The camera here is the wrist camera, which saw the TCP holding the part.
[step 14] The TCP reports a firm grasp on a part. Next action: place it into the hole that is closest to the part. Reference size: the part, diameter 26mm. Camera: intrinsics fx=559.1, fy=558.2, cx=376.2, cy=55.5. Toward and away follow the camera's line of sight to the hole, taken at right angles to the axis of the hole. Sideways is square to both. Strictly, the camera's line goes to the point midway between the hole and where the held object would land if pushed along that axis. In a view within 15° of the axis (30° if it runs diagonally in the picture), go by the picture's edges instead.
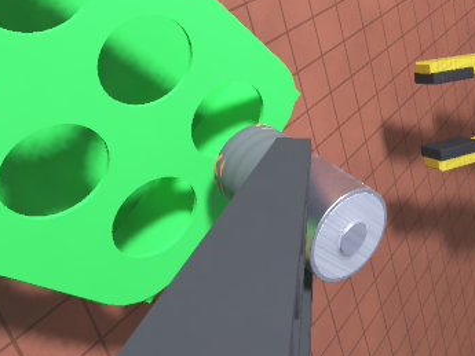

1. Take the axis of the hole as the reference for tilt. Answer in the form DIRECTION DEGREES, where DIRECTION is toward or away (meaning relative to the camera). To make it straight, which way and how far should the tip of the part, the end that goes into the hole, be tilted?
toward 4
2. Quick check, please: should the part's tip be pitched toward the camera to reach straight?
Yes
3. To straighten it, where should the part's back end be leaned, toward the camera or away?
It should be leaned away from the camera.
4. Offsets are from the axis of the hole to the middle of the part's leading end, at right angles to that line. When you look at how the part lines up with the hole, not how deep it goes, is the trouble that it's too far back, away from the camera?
Yes
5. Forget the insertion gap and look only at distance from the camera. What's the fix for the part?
Move it toward the camera.
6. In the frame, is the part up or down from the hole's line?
It's down from the line in the frame.
